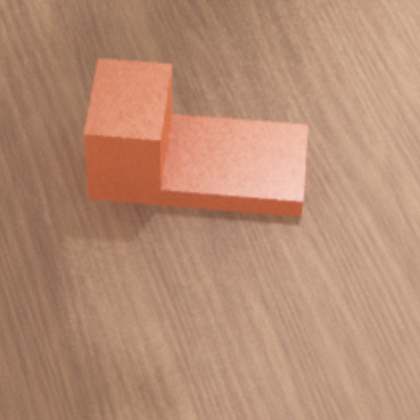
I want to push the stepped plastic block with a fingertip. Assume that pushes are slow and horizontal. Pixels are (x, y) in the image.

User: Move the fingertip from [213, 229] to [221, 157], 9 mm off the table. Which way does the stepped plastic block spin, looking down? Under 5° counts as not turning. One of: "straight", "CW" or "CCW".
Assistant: CCW
